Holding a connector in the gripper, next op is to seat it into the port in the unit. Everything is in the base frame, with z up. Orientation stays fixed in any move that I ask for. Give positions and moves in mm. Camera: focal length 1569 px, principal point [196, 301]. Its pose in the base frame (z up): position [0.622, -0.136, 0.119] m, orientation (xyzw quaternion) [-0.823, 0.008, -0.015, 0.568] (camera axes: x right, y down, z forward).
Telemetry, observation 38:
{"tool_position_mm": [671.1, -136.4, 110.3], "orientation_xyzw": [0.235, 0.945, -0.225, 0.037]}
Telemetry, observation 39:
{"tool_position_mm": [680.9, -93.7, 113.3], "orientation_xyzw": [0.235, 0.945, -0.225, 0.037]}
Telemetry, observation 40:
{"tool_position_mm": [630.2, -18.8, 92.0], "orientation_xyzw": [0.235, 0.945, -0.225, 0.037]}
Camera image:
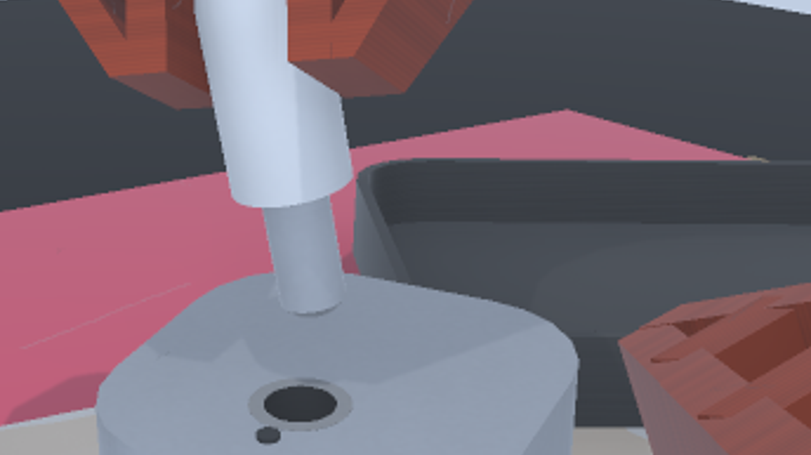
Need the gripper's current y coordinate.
-18.8

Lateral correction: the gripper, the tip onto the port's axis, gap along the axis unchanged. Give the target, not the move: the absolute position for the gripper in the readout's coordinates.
[628.6, -22.1, 91.6]

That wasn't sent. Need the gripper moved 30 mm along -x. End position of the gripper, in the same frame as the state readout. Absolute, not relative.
[600.2, -18.8, 92.0]
